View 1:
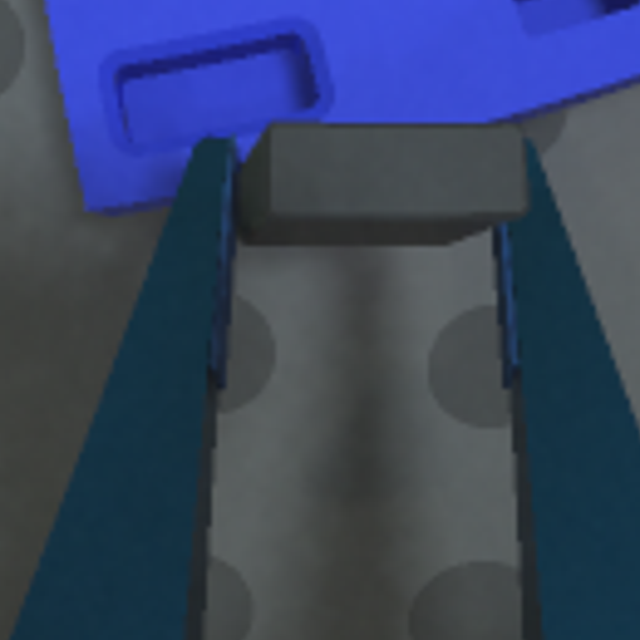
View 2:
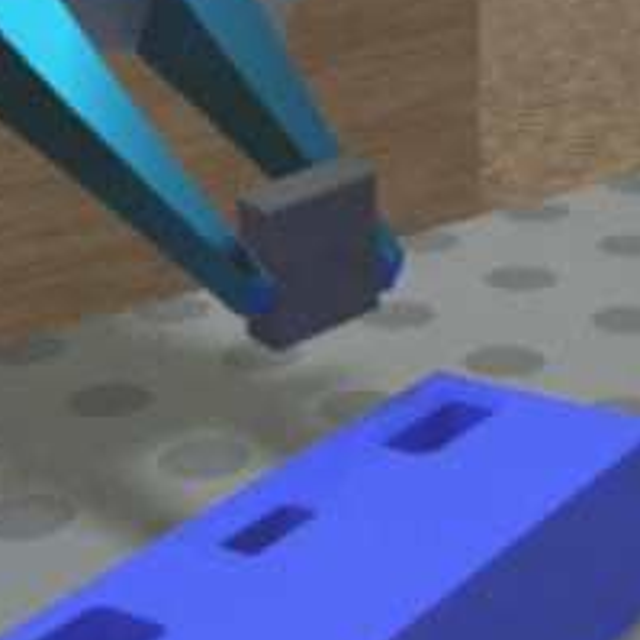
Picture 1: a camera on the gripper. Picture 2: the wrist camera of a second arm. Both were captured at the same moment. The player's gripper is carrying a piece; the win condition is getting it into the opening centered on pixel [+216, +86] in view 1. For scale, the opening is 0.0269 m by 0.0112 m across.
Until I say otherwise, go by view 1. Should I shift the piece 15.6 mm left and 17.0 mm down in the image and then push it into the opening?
No. That move goes the wrong way. Swing the piece's top 5 degrees left and 6 degrees down in the image, pivoting on its leading end. Turn it 15 degrees counterclockwise, as seen from its top. Shift the piece 15.6 mm left and 17.0 mm up in the image. Then push it straight in.
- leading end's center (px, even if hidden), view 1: x=346, y=207
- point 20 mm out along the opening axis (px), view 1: x=215, y=65
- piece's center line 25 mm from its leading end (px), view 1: x=392, y=176
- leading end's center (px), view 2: x=314, y=322
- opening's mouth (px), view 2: x=438, y=419
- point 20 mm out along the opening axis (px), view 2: x=436, y=320
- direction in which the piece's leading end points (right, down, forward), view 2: [0.03, 0.84, 0.54]
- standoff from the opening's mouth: 19.3 mm
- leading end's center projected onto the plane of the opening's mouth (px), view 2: x=318, y=417
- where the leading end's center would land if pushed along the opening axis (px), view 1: x=331, y=211

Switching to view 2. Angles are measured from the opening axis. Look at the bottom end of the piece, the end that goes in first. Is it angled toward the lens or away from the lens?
away

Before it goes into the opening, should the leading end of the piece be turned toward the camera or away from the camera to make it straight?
toward

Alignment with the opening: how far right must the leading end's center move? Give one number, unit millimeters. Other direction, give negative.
22.8
